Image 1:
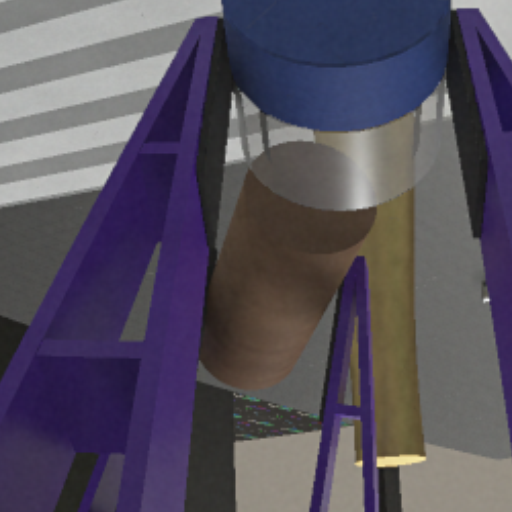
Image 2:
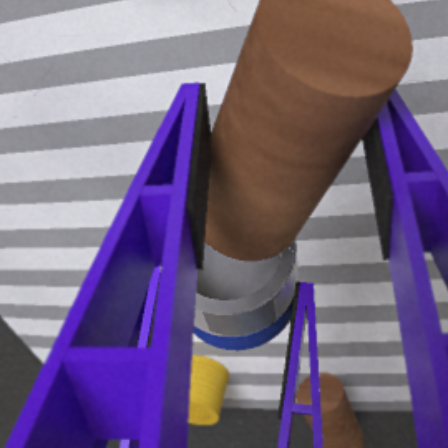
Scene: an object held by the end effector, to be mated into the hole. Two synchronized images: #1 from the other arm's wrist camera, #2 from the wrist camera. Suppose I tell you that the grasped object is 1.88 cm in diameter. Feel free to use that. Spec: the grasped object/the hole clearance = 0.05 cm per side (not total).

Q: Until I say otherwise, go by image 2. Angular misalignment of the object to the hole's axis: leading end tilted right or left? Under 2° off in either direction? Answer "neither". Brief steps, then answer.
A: Leading end at (245, 207)
30 mm back along its center line: (296, 108)
If it were straight, that would be at (229, 107)
The difference has a component of 65.6 px right
At about 7.67 px/mm, that's 65.6 / 7.67 = 8.6 mm
Its rear end leans asin(8.6 / 30) = 17° that way, so its leading end points left
Final answer: Left
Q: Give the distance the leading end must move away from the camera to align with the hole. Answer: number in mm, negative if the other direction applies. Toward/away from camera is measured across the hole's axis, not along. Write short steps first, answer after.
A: Image 2: leading end at (245, 207), hole at (226, 247)
Image 1: leading end at (311, 195), hole at (341, 132)
Let g be the gap along the axis, d the offset away from image 2's camera, and s the offset to the right in image 2
s ≈ 4.6 mm
In image 2 it looks 5.6 mm out along the axis: 0.4 g + 0.92 d - 0.04 s = 5.6
In image 1 it looks 8.5 mm out along the axis: 0.67 g - 0.7 d - 0.25 s = 8.5
Solving: g = 14.4 mm, d = 0.0 mm
Final answer: 0.0
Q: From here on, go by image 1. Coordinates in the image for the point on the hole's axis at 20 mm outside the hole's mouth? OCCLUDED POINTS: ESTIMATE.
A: (343, 227)
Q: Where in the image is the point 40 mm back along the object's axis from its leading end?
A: (254, 324)
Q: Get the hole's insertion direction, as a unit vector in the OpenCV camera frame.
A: [-0.04, -0.73, -0.68]
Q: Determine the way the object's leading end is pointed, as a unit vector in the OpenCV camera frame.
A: [0.24, -0.67, -0.70]
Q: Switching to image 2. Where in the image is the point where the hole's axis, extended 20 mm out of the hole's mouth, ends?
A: (214, 198)
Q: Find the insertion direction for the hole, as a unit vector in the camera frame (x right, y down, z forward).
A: [0.03, 0.55, 0.83]
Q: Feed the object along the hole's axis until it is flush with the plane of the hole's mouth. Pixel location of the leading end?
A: (251, 242)
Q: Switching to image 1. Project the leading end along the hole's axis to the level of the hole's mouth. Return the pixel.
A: (306, 124)
